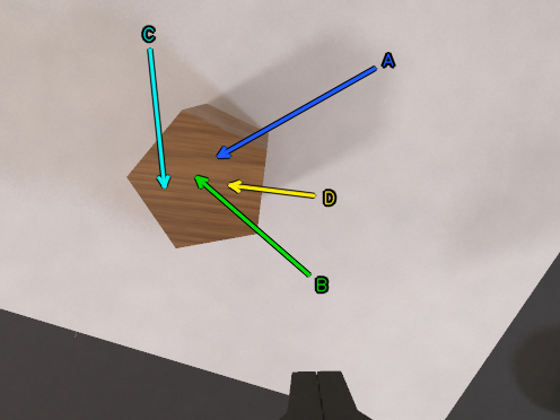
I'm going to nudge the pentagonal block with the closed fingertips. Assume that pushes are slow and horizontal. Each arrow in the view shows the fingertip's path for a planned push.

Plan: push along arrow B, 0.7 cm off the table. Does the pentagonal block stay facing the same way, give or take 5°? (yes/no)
no
